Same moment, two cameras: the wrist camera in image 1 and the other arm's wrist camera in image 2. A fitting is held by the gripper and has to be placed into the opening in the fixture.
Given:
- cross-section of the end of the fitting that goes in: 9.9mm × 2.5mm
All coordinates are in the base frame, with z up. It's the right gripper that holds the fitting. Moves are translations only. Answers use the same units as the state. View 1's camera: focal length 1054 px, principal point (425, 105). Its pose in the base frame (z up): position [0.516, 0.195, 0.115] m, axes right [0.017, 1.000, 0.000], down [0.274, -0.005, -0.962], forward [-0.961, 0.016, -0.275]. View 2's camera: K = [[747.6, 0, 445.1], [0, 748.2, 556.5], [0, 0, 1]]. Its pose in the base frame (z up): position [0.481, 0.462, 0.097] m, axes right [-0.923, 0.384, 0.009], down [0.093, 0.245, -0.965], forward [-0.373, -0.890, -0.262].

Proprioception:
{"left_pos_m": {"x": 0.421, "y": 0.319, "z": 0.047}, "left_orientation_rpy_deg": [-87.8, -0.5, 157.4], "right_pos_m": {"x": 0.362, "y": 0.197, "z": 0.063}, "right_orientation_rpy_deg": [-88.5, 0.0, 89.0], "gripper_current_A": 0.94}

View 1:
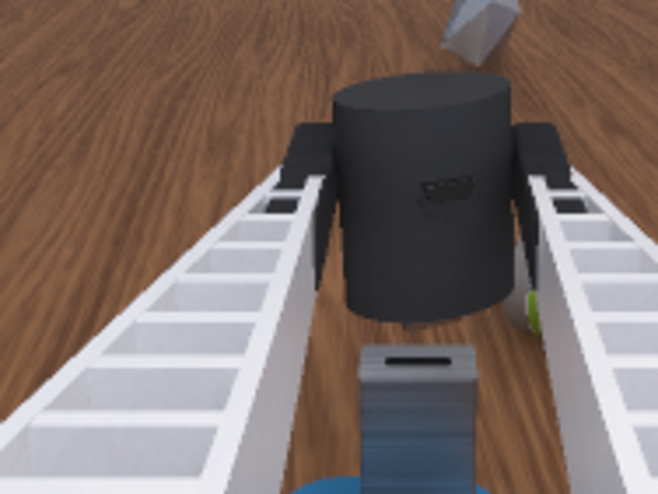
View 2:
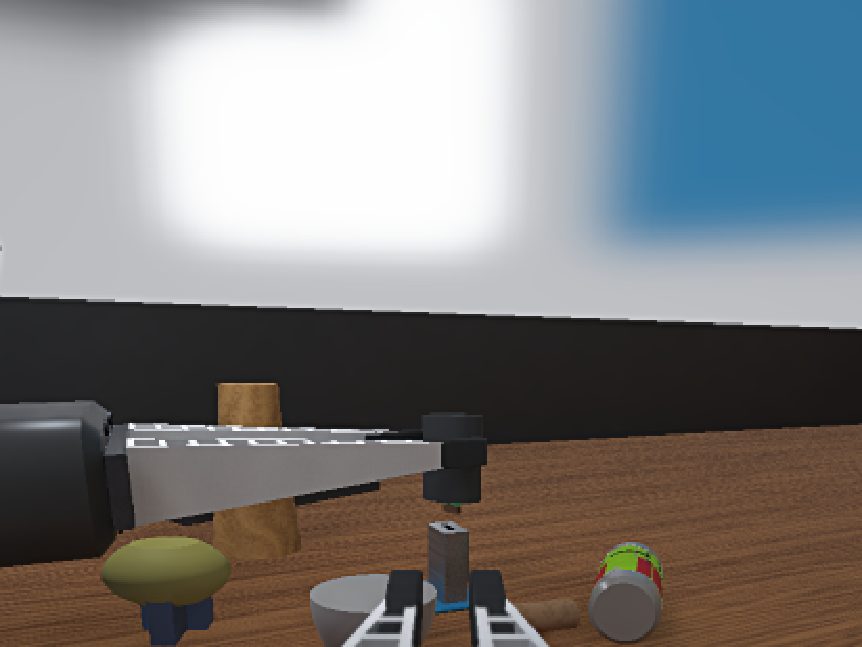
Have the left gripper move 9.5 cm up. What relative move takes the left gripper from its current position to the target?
{"x": 0.000, "y": 0.000, "z": 0.095}
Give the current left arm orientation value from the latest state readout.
[-87.8, -0.5, 157.4]
